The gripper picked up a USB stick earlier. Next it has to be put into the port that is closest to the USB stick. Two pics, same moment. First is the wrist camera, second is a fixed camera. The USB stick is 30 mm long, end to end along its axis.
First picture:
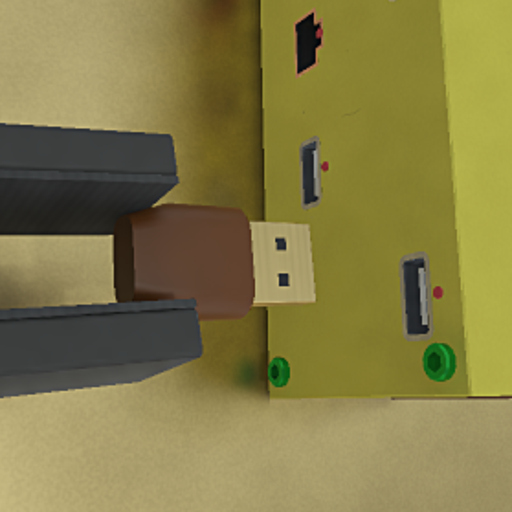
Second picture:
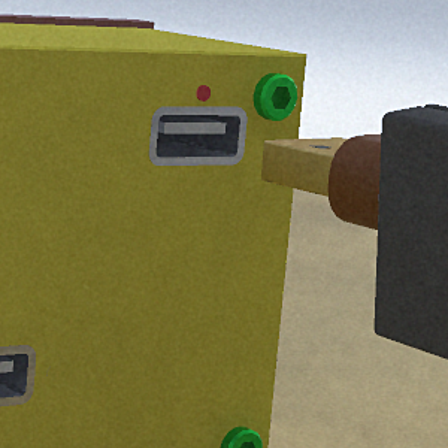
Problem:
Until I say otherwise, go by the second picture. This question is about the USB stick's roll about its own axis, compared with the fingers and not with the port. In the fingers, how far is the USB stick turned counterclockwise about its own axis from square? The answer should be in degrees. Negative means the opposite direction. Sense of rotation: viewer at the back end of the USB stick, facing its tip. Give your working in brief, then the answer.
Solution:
Across its tip, its midline runs from [299, 178] to [302, 138]
Square in the fingers, that would run from [300, 177] to [300, 138]
So it's rolled about 6° clockwise
So: -6
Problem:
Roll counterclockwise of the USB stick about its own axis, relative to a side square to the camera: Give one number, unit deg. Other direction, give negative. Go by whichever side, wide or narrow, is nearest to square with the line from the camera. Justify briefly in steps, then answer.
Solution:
Across its tip, its midline runs from [299, 178] to [302, 138]
Square to the camera, that would run from [296, 177] to [305, 138]
So it's rolled about 11° counterclockwise
So: 11
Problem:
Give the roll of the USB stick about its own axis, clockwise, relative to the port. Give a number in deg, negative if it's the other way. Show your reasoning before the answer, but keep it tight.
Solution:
Across its tip, its midline runs from [299, 178] to [302, 138]
Matched to the port, that would run from [298, 178] to [302, 138]
So it's rolled about 1° counterclockwise
So: -1
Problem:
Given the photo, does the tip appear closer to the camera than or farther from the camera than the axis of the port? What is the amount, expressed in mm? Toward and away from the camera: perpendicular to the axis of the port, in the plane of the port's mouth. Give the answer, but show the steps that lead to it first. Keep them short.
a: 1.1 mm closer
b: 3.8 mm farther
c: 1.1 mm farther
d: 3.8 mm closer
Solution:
The second picture: tip at [300, 158], port at [198, 136]
The first picture: tip at [305, 264], port at [415, 296]
Let g be the gap along the axis, d the offset away from the second picture's camera, and s the offset downward in the second picture
s ≈ -0.3 mm
In the second picture it looks 11.6 mm out along the axis: 0.62 g + 0.78 d = 11.6
In the first picture it looks -3.8 mm across the axis (down is positive): 1.0 d - 0.04 s = -3.8
Solving: g = 23.5 mm, d = -3.8 mm
So: d
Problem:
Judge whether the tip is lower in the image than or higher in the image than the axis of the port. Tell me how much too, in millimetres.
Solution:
higher, 0.3 mm
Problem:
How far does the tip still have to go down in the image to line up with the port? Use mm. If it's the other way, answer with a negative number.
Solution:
0.3
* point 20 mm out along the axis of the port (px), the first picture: [320, 290]
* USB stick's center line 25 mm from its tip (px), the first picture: [155, 261]
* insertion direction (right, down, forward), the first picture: [0.84, 0.09, 0.53]
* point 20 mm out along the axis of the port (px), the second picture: [304, 162]
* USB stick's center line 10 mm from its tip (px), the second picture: [366, 173]
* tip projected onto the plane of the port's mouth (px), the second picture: [175, 127]
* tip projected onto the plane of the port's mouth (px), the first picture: [418, 274]
